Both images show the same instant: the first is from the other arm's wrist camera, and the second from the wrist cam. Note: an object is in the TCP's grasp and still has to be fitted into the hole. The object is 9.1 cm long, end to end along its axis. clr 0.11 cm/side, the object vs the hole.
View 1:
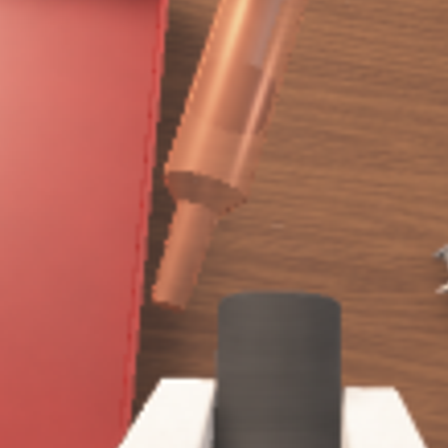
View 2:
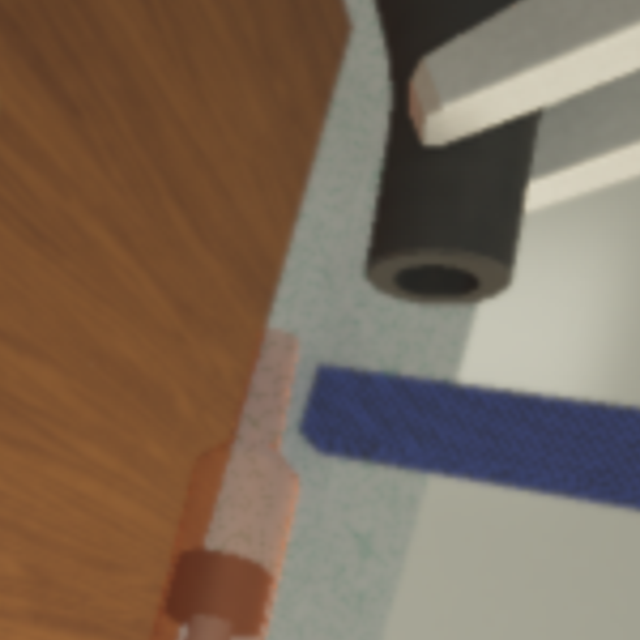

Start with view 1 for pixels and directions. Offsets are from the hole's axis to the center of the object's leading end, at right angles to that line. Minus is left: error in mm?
-12.9 mm
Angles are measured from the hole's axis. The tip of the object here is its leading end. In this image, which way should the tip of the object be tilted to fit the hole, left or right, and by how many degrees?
Right, 14.1 degrees
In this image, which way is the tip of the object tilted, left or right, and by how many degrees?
Left, 14.1 degrees
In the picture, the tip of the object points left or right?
left
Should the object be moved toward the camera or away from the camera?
toward the camera
